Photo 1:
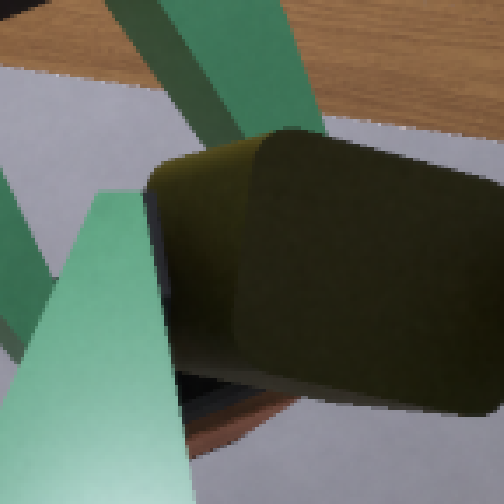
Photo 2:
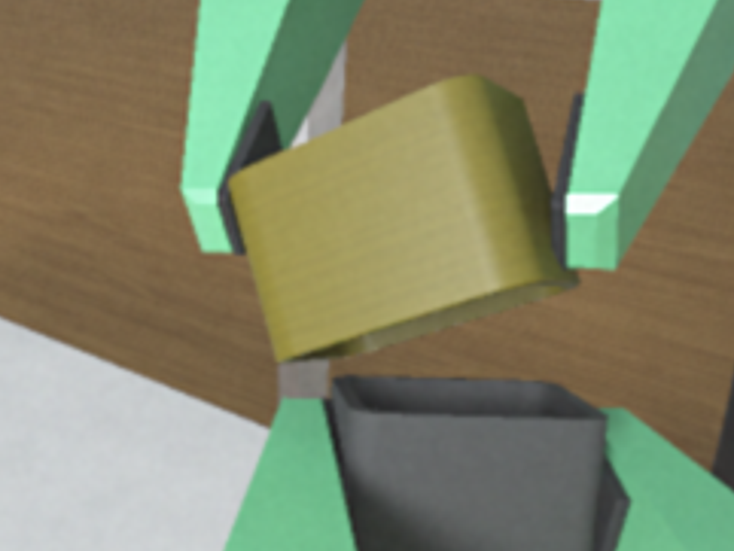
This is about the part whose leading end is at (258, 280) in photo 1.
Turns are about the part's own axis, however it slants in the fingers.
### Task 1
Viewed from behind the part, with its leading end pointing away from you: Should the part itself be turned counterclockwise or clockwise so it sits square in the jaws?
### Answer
counterclockwise
